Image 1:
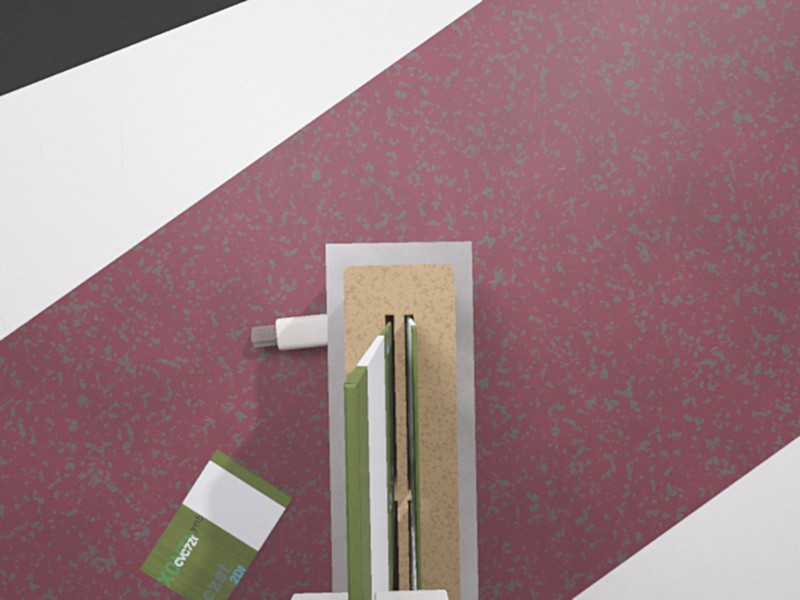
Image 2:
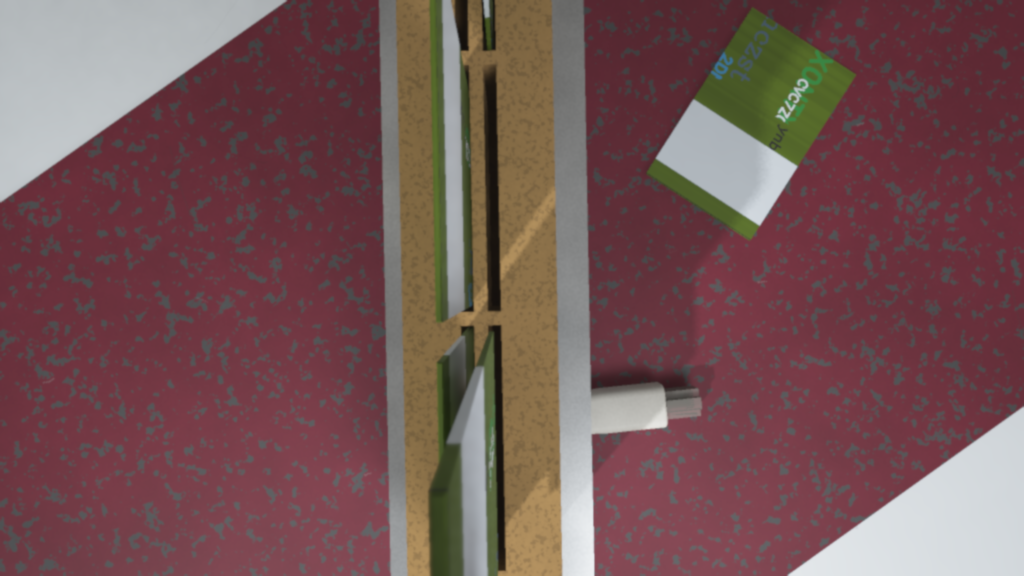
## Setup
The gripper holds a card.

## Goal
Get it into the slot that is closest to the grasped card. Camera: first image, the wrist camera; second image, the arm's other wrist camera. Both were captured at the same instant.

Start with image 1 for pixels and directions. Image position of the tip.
(391,417)
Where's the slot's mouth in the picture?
(391,402)
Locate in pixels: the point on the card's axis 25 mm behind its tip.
(388,450)
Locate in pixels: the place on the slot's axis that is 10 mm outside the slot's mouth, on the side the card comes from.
(390,411)
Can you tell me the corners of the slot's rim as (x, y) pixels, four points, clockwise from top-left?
(384,314), (394,314), (397,490), (388,490)
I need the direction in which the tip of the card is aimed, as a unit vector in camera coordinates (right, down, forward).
[-0.01, 0.00, 1.00]
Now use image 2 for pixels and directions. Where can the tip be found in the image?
(493,464)
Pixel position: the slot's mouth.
(497,448)
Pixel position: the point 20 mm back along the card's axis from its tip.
(490,503)
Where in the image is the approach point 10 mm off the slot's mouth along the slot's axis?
(496,462)
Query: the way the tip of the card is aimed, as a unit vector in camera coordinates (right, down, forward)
[-0.01, -0.01, 1.00]
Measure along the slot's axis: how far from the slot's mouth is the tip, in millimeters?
13.7 mm
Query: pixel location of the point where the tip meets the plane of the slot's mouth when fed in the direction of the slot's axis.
(495,444)
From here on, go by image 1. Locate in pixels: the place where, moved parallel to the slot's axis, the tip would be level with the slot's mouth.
(392,405)
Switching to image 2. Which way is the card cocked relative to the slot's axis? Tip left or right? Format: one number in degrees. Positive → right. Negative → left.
0
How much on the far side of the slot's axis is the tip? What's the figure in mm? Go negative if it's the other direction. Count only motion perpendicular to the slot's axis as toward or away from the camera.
-0.8
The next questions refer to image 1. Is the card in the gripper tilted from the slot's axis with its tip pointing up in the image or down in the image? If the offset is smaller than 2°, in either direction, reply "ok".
ok
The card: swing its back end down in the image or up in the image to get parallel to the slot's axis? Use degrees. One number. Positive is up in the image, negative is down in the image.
0
